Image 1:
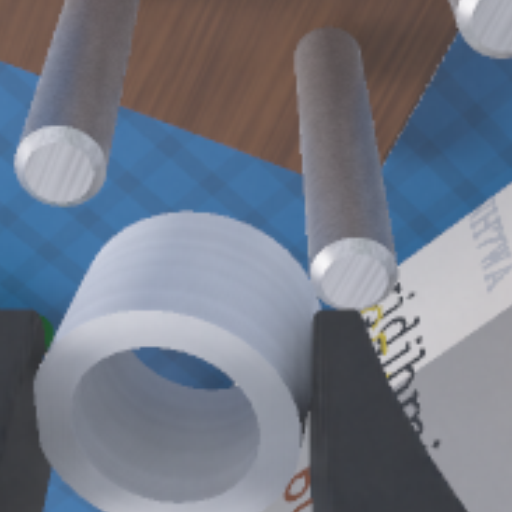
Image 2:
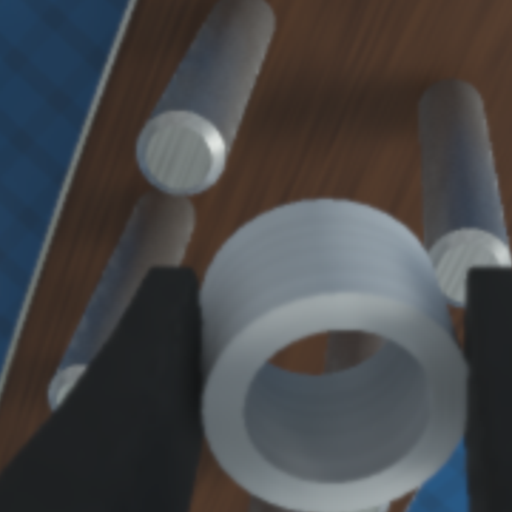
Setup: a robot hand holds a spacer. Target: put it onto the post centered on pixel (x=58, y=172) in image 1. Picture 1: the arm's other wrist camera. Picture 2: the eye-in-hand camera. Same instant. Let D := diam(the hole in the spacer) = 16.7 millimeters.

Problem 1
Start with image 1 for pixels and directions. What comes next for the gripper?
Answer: Swing the spacer's rear end 9° to the right and 3° further from the camera, pivoting on its leading end. Shift the spacer 16.5 mm to the left and 2.7 mm nearer to the camera. Then push it straight on.
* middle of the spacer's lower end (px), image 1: [201, 319]
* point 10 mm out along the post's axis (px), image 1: [46, 222]
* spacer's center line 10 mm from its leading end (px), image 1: [181, 377]
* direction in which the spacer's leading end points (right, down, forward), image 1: [0.15, -0.50, 0.85]
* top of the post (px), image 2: [468, 273]
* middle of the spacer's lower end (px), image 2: [319, 305]
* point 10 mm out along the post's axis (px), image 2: [473, 314]
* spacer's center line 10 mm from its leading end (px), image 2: [329, 361]
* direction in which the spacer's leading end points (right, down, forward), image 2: [-0.15, -0.47, 0.87]
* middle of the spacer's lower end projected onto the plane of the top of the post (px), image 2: [329, 229]
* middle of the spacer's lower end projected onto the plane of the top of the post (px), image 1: [206, 216]
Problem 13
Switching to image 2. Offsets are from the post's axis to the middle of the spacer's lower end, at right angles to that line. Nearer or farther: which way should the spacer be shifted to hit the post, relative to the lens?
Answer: Farther
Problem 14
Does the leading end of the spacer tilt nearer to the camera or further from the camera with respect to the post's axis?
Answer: nearer
